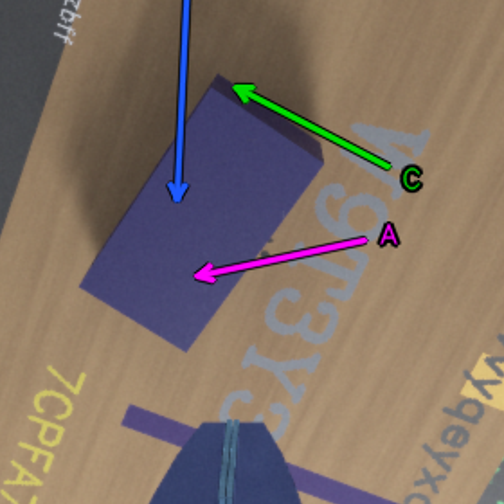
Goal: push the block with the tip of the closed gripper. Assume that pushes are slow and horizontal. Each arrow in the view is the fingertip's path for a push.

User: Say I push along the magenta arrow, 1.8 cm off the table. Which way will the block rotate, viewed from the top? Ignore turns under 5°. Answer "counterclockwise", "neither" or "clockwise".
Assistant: clockwise
